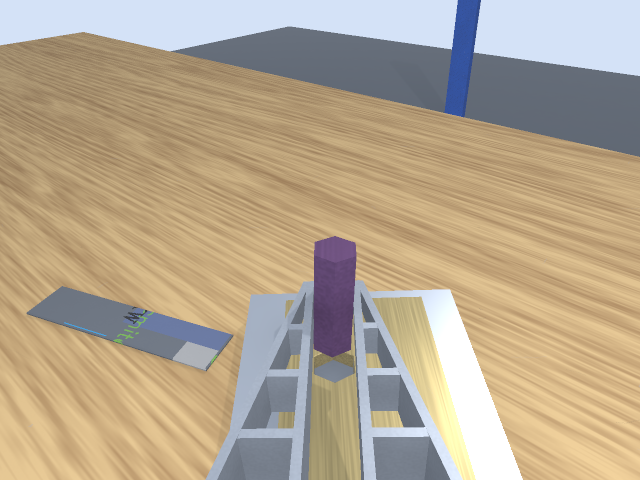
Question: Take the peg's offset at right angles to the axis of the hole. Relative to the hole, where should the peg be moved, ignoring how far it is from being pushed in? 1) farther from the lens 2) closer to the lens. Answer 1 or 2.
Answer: 1

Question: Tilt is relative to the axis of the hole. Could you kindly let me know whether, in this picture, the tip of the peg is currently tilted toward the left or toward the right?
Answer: The tip is tilted toward the left.
